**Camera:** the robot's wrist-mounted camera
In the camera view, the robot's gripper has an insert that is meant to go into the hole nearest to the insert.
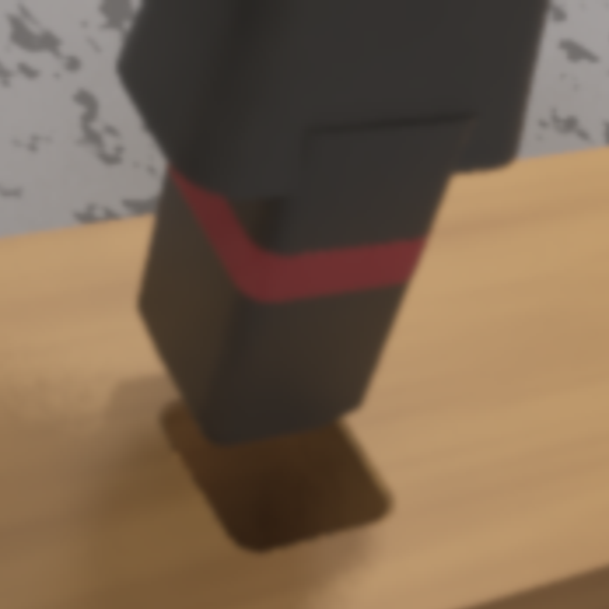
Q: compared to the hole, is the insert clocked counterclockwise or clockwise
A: clockwise
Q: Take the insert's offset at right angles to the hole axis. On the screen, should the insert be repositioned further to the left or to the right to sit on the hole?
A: It should be repositioned further to the right.
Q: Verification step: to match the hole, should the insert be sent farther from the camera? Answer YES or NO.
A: NO
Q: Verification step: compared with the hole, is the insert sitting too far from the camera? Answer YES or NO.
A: YES
